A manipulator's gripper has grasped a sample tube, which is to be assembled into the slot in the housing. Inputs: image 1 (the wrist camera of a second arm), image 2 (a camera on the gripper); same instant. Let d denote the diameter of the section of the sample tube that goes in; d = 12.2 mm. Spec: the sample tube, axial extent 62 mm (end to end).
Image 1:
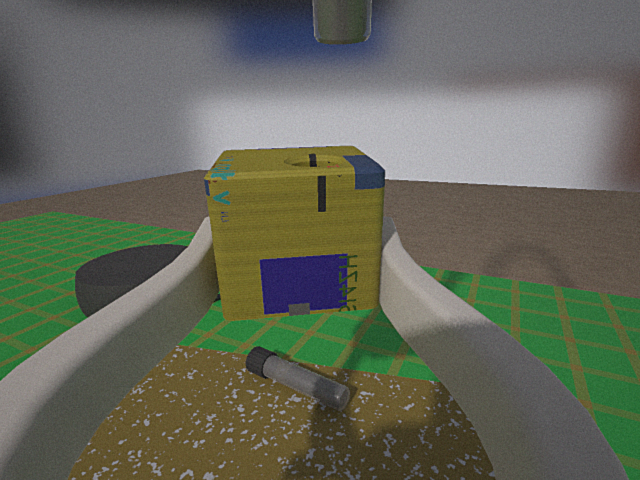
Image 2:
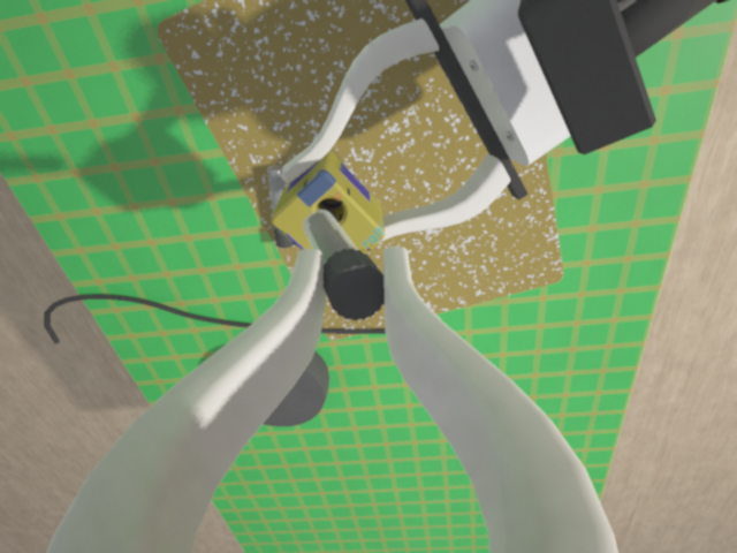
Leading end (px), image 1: (342, 39)
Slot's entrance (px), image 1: (315, 160)
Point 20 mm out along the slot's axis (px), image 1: (313, 72)
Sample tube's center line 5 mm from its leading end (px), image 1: (342, 12)
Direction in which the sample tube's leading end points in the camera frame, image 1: [0.05, 0.78, 0.62]
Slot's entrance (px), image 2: (329, 213)
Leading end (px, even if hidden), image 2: (319, 224)
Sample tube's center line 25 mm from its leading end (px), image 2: (331, 245)
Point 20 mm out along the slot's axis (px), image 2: (327, 232)
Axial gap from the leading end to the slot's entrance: 26.4 mm
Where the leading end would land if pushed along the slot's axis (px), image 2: (323, 199)
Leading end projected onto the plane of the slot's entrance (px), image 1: (341, 161)

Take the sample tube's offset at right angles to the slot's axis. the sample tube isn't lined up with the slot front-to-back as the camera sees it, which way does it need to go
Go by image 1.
back, away from the camera

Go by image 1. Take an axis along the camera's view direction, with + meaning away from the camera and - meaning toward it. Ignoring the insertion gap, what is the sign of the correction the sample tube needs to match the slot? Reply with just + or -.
+

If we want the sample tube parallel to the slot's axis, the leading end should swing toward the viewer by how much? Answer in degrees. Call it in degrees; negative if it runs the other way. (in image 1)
15

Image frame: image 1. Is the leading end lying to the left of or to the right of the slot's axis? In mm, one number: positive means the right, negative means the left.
6.6

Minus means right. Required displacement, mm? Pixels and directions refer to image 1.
6.6 mm

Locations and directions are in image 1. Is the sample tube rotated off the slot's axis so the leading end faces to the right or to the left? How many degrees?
1° right

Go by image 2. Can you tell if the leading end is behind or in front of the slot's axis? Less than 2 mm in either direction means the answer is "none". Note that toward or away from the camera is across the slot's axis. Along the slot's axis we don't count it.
In front

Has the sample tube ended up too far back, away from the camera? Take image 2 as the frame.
No
